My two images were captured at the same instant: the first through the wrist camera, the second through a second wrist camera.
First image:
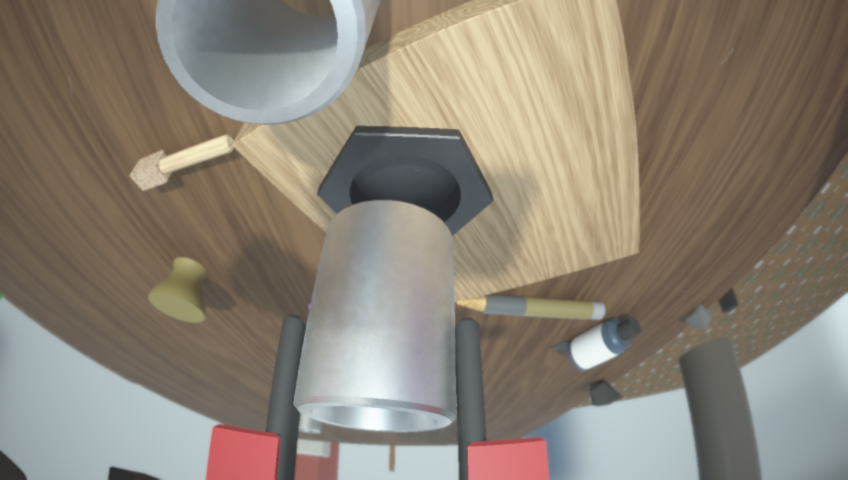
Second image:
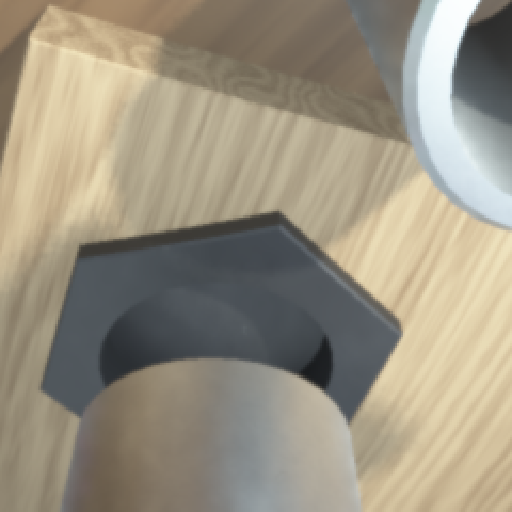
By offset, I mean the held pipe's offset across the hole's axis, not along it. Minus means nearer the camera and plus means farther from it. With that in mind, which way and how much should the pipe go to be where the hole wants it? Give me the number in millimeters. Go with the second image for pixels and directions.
+5 mm
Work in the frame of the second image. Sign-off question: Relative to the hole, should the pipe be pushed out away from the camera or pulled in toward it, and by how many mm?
Out away from the camera, 5 mm
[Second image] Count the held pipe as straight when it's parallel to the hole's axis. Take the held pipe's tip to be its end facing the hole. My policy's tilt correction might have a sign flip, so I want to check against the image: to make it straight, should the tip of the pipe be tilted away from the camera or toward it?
The tip should be tilted toward the camera.
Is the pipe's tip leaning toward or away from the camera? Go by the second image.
It's leaning away from the camera.
